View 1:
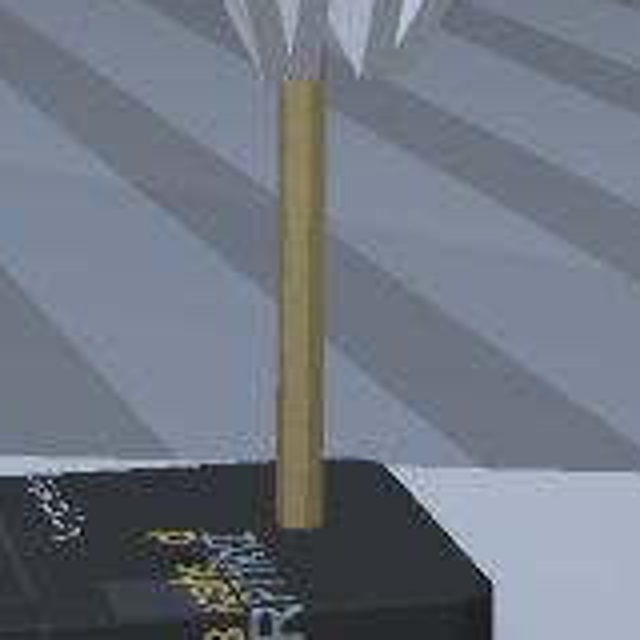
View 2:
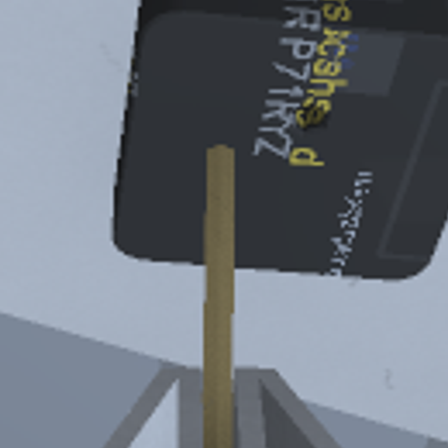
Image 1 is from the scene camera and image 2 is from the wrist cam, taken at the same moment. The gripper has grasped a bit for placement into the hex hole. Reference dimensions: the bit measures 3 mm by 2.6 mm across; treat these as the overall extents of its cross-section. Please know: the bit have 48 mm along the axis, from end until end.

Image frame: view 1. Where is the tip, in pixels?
(299, 525)
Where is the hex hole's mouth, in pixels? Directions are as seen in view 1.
(198, 558)
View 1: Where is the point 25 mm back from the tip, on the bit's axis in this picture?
(302, 137)
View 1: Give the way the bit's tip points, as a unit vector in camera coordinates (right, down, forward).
[-0.01, 0.98, 0.21]
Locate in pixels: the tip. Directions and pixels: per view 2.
(220, 153)
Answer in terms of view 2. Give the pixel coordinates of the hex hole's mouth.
(307, 120)
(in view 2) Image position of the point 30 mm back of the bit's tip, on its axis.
(217, 416)
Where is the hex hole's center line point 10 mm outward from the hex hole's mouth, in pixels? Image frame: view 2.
(311, 201)
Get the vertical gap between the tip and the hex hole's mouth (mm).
0.2 mm
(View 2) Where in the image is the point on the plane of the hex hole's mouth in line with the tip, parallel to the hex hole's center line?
(220, 152)
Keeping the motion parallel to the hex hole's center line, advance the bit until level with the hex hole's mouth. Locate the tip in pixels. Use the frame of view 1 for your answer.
(299, 528)
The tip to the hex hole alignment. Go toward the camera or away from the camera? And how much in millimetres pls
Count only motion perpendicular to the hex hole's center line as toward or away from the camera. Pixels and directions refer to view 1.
toward, 6.7 mm
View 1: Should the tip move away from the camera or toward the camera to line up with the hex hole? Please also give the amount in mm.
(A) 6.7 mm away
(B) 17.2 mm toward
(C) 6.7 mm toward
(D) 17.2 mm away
C
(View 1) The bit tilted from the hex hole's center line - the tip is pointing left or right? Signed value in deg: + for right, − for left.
-1
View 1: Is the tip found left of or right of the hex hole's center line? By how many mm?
right, 6.3 mm
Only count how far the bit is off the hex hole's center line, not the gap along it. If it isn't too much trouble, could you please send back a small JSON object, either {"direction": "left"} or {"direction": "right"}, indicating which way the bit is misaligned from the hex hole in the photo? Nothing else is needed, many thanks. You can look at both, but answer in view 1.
{"direction": "right"}
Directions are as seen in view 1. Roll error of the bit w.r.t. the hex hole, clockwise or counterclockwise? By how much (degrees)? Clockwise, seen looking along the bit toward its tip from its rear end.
Hard to tell from this view: probably between 6 degrees clockwise and 28 degrees counterclockwise. A closer look or another angle would help.
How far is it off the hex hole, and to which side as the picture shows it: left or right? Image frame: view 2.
8.3 mm to the left
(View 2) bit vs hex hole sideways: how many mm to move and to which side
8.3 mm, right
